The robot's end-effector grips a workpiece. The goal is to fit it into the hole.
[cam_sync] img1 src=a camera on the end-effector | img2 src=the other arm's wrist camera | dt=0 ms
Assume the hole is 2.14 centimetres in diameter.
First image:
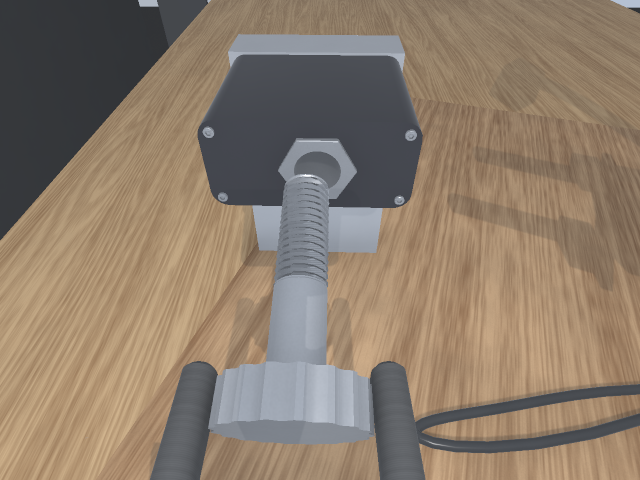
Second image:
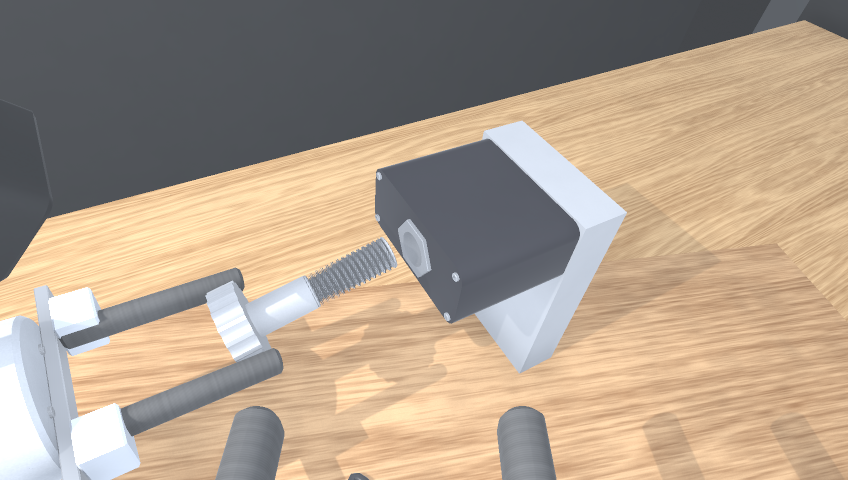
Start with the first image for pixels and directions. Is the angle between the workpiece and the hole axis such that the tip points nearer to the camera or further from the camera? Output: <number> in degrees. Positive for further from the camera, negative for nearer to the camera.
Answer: -12

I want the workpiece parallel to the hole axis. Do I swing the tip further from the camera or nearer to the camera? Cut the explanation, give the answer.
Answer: Further

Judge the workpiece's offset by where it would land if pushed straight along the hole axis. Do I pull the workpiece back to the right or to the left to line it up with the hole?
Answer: right

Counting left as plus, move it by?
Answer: -4.2 mm

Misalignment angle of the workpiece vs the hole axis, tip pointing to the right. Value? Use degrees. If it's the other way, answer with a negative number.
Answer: -1

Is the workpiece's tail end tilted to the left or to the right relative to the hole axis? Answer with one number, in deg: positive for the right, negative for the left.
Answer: 1
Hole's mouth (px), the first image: (317, 172)
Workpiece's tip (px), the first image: (306, 188)
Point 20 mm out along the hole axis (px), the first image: (315, 199)
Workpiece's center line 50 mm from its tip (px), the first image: (300, 293)
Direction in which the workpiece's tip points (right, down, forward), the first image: [0.03, -0.83, 0.56]
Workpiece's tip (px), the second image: (389, 251)
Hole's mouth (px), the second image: (412, 249)
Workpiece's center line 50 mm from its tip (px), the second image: (308, 292)
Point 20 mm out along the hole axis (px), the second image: (380, 260)
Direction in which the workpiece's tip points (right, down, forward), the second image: [0.86, -0.44, 0.24]
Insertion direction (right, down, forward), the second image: [0.86, -0.31, 0.40]
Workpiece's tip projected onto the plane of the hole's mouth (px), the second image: (408, 244)
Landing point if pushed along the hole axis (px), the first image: (308, 172)
